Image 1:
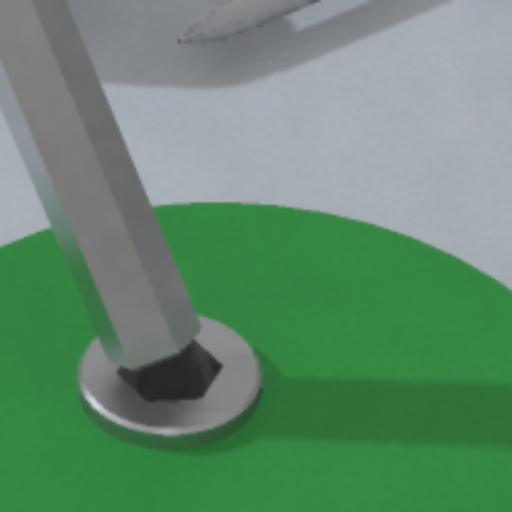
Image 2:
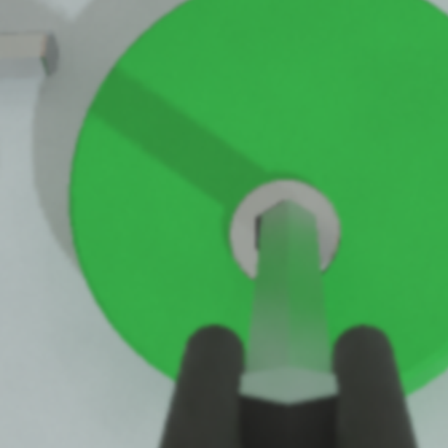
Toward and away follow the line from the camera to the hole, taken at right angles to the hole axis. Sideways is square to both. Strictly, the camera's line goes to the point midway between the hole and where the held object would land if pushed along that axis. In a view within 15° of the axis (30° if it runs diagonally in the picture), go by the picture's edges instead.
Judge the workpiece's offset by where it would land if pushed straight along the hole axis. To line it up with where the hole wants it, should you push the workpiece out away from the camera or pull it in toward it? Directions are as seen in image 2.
Push out
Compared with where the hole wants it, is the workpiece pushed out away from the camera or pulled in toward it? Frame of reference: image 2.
Pulled in
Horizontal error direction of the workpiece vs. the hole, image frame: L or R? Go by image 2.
R
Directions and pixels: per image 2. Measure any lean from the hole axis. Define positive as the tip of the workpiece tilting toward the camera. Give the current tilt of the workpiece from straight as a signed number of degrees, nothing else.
-28
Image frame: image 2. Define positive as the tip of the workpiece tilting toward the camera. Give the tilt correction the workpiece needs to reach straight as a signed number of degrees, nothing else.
28
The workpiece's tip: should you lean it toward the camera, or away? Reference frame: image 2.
toward
